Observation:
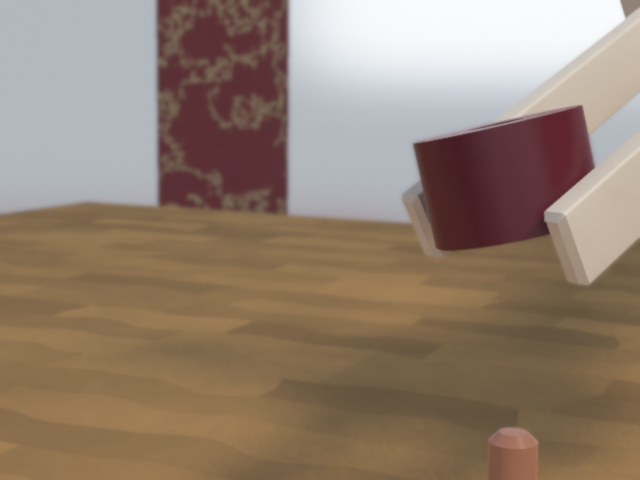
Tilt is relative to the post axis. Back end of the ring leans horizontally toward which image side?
Left
